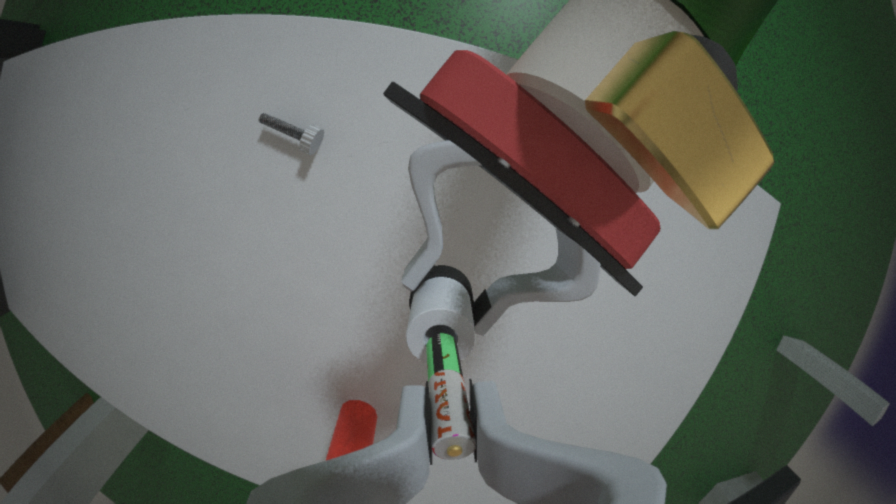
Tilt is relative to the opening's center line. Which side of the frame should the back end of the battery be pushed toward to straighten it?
Left
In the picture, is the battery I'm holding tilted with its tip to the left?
Yes
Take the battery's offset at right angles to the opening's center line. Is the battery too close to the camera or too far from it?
Too far
